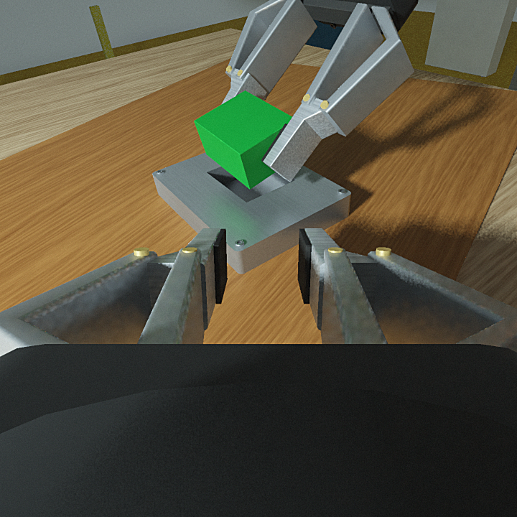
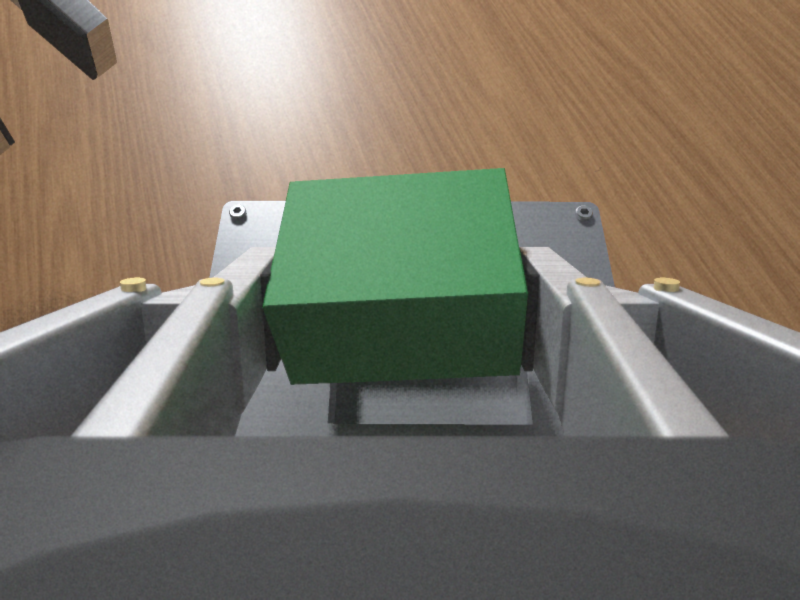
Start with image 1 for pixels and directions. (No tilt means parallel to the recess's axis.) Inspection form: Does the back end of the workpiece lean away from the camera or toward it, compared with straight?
The back end leans 10° toward the camera.

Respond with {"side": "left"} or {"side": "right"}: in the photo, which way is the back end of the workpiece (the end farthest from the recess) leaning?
{"side": "left"}

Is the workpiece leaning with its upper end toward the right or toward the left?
Its upper end is leaning toward the left.

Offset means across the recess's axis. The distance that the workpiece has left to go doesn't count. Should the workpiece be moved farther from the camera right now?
Yes

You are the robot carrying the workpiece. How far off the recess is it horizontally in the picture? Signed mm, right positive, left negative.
+2.8 mm

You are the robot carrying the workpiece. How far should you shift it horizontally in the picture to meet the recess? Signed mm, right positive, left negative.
-2.8 mm

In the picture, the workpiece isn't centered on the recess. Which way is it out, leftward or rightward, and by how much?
Rightward, 2.8 mm
